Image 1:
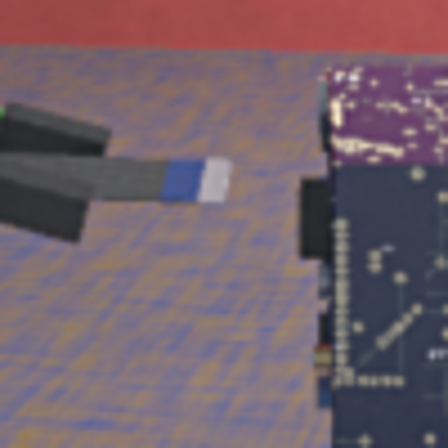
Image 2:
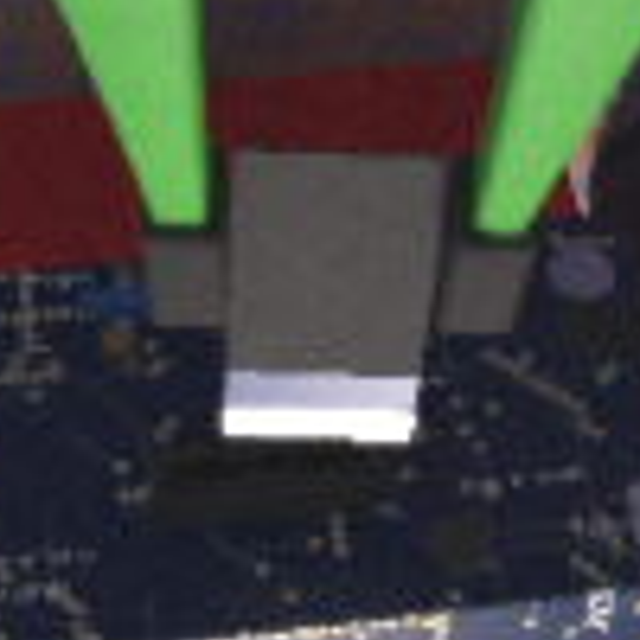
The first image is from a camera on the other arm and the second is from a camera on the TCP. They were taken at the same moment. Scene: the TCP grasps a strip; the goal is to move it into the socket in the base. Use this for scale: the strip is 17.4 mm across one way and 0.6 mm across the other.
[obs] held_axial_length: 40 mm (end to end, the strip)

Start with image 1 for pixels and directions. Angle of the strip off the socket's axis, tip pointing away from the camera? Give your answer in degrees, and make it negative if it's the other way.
-1
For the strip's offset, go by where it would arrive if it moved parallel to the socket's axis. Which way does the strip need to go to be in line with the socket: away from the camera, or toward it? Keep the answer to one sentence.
It needs to go toward the camera.
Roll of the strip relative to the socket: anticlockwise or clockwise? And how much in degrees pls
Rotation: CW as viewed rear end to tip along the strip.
9 degrees clockwise
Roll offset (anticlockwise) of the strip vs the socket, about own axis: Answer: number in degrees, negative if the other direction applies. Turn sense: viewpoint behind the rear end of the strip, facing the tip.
-9
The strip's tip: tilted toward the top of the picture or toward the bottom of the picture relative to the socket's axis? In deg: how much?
2 degrees down
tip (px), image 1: (227, 182)
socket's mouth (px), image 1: (298, 216)
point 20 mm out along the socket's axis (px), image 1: (172, 217)
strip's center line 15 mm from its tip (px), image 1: (134, 179)
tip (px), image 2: (316, 432)
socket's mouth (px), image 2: (269, 462)
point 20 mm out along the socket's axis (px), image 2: (271, 341)
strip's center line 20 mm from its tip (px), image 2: (329, 306)
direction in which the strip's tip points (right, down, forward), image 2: [-0.03, 0.57, 0.82]
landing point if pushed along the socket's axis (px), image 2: (313, 498)
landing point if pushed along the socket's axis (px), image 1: (298, 181)
